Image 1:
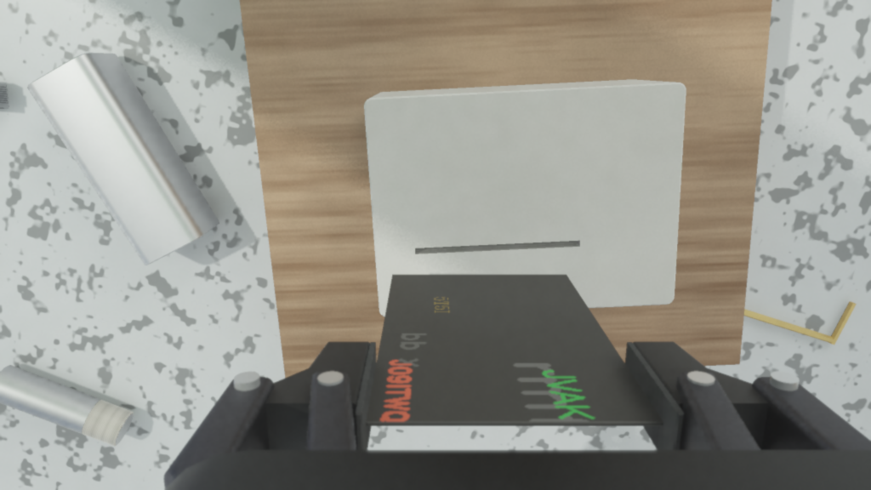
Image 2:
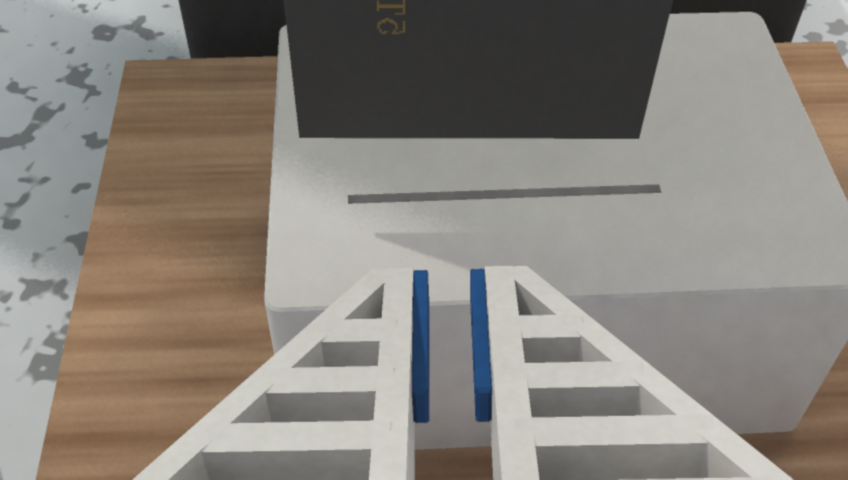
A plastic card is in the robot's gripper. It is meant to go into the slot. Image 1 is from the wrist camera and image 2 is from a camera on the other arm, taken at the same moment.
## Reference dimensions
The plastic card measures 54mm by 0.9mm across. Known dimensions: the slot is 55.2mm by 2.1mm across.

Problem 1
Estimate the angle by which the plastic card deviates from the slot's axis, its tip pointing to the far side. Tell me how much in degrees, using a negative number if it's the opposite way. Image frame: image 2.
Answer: 0
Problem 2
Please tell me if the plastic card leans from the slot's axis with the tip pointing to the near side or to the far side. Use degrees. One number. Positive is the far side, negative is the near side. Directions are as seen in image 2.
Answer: 0
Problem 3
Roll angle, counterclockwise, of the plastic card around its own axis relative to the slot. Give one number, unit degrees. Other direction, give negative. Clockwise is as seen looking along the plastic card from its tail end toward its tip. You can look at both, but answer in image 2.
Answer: -3
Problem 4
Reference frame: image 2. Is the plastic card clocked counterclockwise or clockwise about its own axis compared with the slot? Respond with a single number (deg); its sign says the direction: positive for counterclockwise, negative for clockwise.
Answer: -3
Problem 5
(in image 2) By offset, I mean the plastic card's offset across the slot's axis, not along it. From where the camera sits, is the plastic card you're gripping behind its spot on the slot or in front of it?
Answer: In front
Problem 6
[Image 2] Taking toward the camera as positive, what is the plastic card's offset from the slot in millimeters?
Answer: 5.0 mm
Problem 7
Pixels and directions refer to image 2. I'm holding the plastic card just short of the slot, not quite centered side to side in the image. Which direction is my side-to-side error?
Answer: Leftward.
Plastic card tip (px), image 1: (479, 275)
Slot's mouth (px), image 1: (497, 247)
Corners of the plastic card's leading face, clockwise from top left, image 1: (396, 274), (561, 274), (561, 277), (396, 277)
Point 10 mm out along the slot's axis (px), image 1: (500, 255)
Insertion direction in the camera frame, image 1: [0.00, -0.27, 0.96]
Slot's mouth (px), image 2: (505, 193)
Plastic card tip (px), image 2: (469, 137)
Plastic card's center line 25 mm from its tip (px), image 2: (478, 6)
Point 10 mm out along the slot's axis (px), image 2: (509, 152)
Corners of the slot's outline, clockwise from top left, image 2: (349, 194), (657, 184), (660, 192), (349, 203)
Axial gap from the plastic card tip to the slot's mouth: 17.5 mm
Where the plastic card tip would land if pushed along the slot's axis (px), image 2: (464, 211)
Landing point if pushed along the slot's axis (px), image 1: (475, 259)
